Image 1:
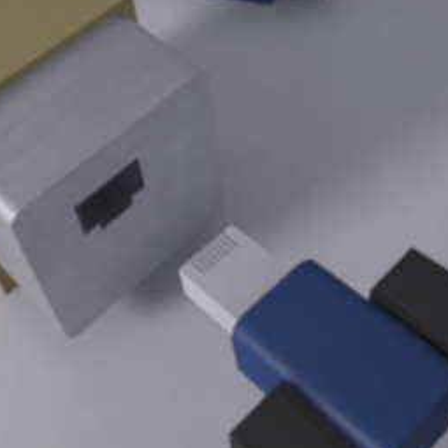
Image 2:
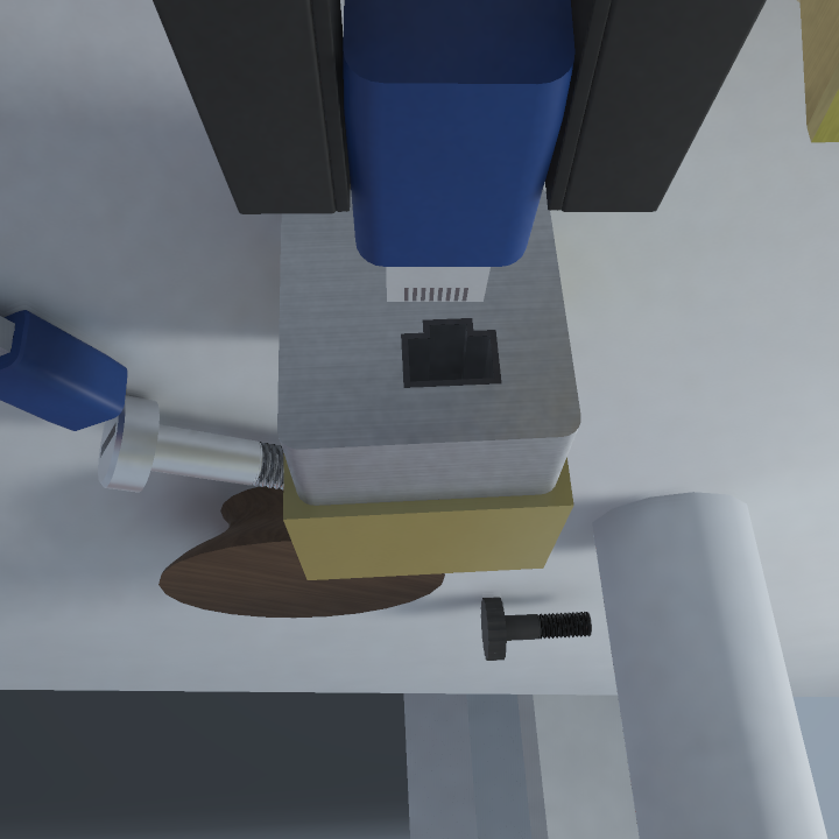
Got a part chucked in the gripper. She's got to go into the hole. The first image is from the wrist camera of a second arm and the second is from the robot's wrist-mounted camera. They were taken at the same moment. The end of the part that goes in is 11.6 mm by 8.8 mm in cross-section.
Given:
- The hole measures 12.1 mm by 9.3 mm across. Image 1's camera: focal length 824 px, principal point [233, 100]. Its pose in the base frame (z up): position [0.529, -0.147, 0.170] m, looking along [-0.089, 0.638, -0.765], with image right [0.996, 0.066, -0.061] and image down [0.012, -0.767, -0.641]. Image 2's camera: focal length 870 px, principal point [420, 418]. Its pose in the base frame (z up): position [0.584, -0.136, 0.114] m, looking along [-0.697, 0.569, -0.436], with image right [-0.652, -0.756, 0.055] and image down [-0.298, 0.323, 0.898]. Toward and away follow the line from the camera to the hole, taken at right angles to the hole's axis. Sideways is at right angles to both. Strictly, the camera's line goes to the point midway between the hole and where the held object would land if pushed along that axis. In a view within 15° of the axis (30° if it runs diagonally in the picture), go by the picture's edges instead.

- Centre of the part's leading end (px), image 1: [208, 258]
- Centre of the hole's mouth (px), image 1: [111, 196]
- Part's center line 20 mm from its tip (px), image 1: [298, 332]
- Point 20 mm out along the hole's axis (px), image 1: [189, 267]
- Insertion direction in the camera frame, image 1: [-0.70, -0.52, 0.49]
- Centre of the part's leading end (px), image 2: [434, 278]
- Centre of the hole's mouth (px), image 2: [450, 358]
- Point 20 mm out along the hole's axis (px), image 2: [457, 277]
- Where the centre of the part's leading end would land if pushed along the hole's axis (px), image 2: [430, 365]
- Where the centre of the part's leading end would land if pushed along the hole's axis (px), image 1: [122, 183]

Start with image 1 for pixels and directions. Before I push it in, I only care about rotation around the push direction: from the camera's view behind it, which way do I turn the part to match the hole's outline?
Counterclockwise

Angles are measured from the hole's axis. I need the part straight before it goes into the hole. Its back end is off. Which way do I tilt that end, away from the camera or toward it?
Away from the camera.

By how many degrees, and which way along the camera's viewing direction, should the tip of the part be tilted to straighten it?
7.1° toward the camera

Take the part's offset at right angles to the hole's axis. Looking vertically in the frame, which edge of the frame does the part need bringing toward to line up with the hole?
The bottom edge

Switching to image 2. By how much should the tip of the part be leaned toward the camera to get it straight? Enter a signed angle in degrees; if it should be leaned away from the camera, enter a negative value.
7.1°

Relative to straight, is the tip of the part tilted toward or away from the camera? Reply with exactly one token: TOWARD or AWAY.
AWAY
